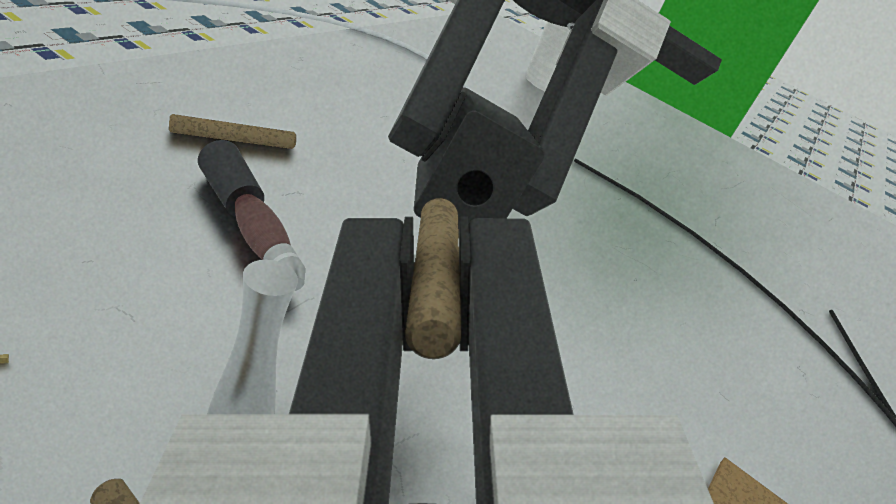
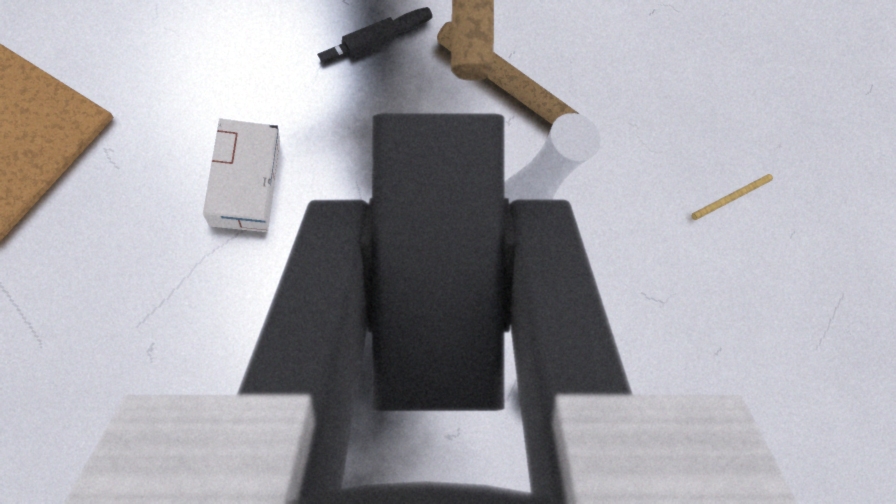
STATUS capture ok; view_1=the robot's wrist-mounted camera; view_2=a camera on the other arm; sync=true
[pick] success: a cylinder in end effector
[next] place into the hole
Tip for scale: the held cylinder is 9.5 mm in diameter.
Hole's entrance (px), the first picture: (475, 188)
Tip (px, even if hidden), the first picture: (439, 214)
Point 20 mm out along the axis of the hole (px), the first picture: (480, 209)
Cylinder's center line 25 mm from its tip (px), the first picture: (437, 250)
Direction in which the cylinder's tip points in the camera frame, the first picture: [0.00, -0.38, 0.93]
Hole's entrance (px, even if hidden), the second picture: (439, 132)
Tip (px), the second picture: (472, 75)
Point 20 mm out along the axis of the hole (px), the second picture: (439, 38)
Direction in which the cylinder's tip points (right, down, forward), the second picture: [-0.01, 1.00, -0.05]
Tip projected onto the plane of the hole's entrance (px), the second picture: (472, 139)
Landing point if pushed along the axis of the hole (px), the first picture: (438, 199)
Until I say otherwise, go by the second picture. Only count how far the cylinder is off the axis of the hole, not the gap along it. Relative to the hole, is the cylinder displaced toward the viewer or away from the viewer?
Away from the viewer
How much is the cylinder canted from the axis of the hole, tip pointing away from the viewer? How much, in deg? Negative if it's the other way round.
-2
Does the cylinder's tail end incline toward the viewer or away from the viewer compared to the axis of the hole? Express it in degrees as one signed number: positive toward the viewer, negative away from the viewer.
-2
